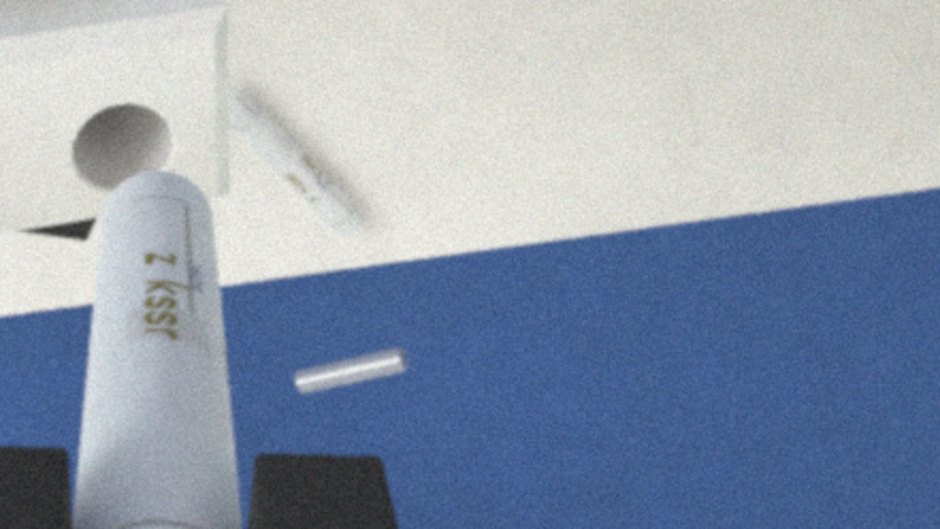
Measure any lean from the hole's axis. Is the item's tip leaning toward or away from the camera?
It's leaning away from the camera.
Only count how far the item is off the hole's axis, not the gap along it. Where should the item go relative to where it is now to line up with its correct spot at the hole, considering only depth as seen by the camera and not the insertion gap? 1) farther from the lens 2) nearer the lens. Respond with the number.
1
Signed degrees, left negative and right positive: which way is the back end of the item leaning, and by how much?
-8°
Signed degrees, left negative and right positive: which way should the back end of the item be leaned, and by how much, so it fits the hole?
+8°
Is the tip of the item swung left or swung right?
It's swung right.
